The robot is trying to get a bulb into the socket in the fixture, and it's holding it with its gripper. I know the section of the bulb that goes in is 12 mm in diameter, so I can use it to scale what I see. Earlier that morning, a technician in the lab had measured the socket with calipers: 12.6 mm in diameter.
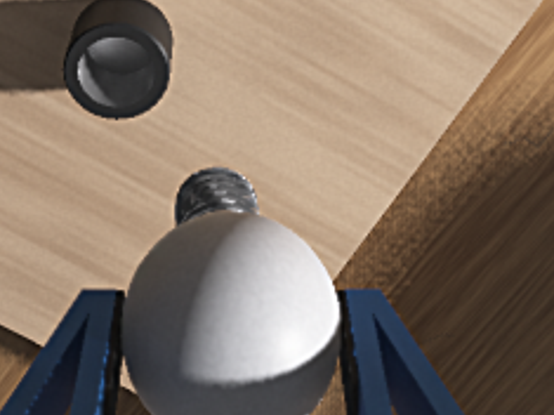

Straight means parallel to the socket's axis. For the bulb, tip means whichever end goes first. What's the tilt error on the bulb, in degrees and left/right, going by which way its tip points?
4° left

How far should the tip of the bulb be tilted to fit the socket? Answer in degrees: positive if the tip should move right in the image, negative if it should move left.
+4°

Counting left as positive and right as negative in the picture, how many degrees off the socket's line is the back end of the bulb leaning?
-4°

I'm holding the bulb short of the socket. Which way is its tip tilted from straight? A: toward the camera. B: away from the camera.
B

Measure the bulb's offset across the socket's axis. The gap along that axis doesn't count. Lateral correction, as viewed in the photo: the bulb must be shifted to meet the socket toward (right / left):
Left

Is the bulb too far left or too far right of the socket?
right

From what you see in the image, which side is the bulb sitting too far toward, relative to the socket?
The right

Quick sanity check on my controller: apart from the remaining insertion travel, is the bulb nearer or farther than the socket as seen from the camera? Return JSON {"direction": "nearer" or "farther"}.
{"direction": "farther"}

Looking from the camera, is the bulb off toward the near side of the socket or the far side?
Far side

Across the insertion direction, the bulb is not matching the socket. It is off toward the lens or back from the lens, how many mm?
Back from the lens, 5.6 mm.
